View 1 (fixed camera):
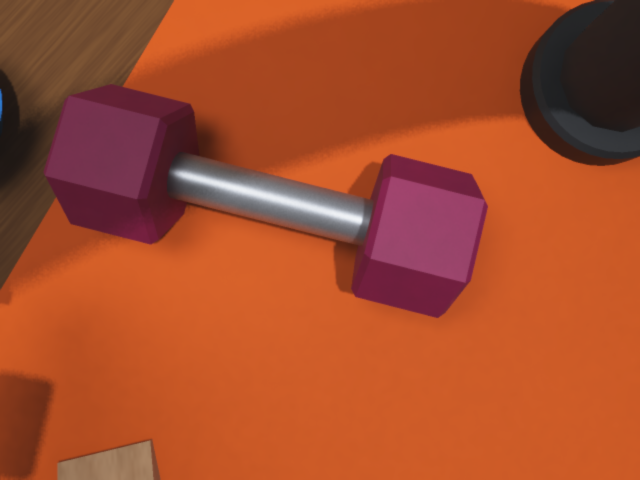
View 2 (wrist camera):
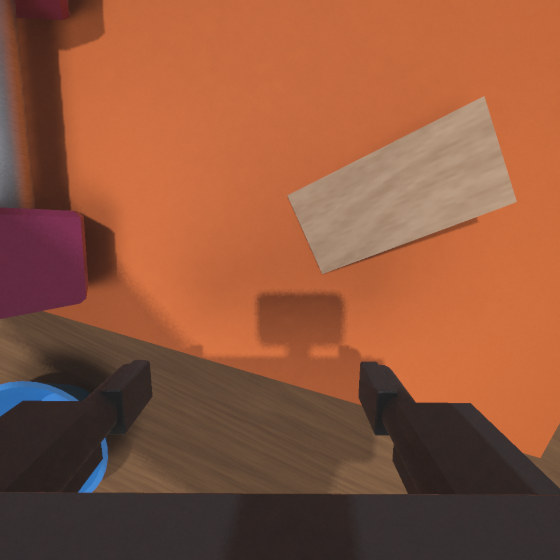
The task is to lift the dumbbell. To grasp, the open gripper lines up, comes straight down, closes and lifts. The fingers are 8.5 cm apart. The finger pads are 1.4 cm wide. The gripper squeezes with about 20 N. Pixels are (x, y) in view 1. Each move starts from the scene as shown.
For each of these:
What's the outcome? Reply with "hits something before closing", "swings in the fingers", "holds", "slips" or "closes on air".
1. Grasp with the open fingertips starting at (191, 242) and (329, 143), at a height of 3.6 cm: slips
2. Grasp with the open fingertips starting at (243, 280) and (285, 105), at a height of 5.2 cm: closes on air
